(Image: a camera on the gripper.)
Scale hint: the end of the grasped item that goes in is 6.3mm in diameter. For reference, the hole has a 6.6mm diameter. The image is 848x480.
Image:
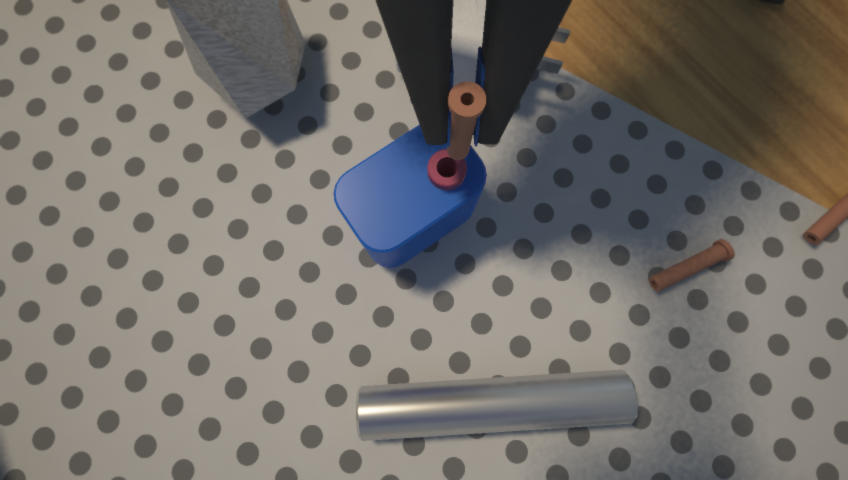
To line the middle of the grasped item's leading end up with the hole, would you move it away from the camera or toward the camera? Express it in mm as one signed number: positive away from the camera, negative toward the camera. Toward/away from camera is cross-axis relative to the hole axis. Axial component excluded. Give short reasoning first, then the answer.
Lower end at (457, 149), hole at (447, 167)
Gap along the axis ≈ 10.6 mm
Pushed straight in, it lands at (455, 162)
Its miss has a component of 6.5 px away from the camera
Scale that way ≈ 3.12 px/mm
Offset = 6.5 / 3.12 = 2.1 mm
So: -2.1
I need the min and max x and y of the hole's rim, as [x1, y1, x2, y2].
[436, 157, 457, 177]
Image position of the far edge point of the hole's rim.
(448, 157)
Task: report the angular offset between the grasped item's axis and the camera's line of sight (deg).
21 degrees
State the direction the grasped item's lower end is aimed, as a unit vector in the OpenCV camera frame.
[0.00, 0.18, 0.98]
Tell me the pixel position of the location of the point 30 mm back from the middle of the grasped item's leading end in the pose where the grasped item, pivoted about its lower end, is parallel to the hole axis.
(467, 101)
